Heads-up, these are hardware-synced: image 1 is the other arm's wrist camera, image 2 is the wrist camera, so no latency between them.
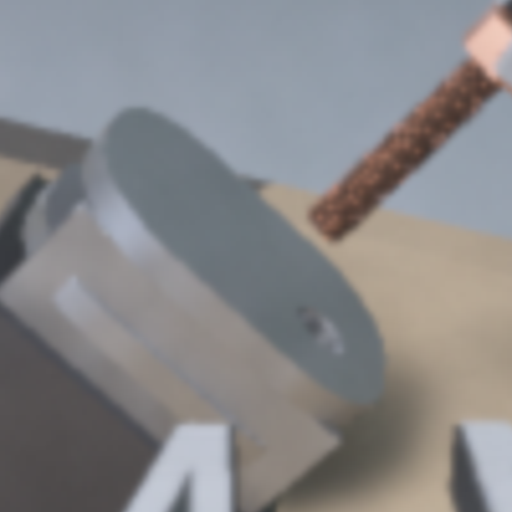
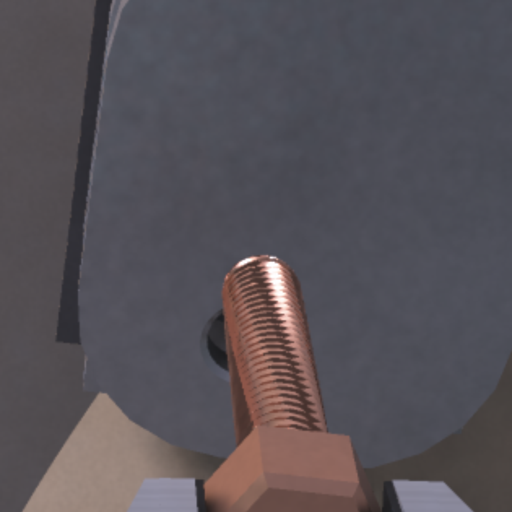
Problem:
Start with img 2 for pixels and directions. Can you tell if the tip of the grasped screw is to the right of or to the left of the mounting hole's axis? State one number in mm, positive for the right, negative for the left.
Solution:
2.3
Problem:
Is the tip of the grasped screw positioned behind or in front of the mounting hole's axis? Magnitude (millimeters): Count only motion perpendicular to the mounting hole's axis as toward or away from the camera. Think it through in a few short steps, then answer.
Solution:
Img 2: tip at (261, 289), mounting hole at (246, 343)
Img 1: tip at (322, 227), mounting hole at (321, 329)
Let g be the gap along the axis, d the offset away from img 2's camera, and s the offset to the right in img 2
s ≈ 2.3 mm
In img 2 it looks -5.2 mm out along the axis: 0.46 g + 0.89 d - 0.01 s = -5.2
In img 1 it looks 11.2 mm out along the axis: 0.94 g + 0.18 d + 0.3 s = 11.2
Solving: g = 13.6 mm, d = -12.9 mm
=> In front, 12.9 mm
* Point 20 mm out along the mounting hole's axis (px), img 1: (406, 253)
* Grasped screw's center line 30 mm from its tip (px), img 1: (454, 102)
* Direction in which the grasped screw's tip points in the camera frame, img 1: [-0.66, 0.66, 0.35]
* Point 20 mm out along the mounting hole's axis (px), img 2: (256, 436)
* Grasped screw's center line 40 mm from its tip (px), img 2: (292, 509)
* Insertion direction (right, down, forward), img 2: [0.03, -0.38, 0.92]
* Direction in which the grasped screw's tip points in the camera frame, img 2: [0.03, -0.38, 0.92]
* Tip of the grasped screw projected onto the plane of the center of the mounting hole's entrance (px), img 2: (253, 234)
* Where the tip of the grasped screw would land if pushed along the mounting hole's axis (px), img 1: (264, 281)
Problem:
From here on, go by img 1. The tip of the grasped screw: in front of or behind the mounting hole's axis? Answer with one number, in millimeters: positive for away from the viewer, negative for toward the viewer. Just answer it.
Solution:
-4.5
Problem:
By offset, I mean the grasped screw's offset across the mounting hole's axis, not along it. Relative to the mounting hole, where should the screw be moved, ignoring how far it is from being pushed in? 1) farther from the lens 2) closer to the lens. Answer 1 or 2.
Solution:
1
